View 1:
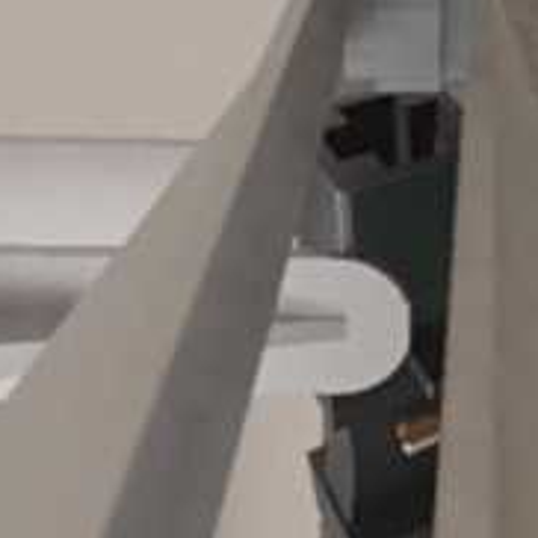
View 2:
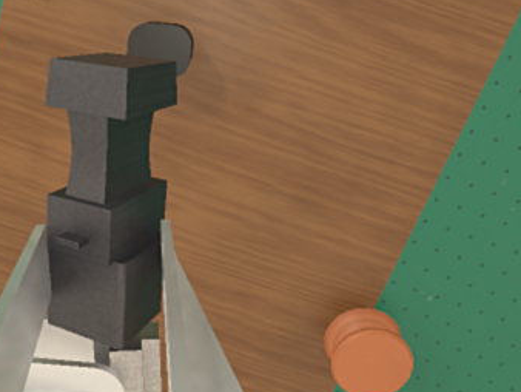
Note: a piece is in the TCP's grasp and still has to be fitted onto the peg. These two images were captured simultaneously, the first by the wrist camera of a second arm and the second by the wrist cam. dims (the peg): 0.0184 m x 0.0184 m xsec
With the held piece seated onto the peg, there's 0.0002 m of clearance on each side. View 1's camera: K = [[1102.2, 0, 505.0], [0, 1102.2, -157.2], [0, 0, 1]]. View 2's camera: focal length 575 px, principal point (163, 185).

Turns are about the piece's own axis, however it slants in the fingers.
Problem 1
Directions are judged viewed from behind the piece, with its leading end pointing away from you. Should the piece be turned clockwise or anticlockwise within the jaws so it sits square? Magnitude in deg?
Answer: 29 degrees anticlockwise
